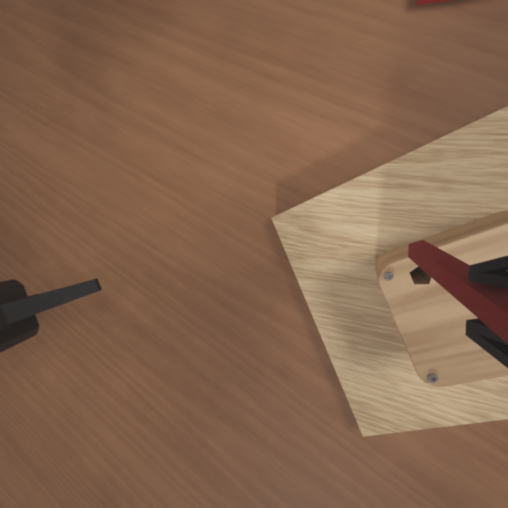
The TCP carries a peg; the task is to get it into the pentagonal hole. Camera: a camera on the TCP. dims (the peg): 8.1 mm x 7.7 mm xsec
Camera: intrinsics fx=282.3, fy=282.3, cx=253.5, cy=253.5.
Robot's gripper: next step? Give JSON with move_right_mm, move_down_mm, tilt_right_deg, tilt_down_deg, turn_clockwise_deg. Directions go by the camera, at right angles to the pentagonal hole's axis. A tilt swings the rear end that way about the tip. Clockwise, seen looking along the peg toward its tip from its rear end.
{"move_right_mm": 5.7, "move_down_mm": 13.6, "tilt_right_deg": -6, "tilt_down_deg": -5, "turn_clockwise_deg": -23}
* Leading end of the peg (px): [418, 250]
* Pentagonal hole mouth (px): [421, 275]
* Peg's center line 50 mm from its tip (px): [490, 300]
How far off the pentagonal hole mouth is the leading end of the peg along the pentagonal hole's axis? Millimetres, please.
Hard to tell from nearly end-on: probably 10 to 26 mm. A side view would settle it.
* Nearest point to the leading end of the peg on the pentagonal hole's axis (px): [433, 287]
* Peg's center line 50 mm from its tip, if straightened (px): [461, 277]
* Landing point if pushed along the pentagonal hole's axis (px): [409, 244]
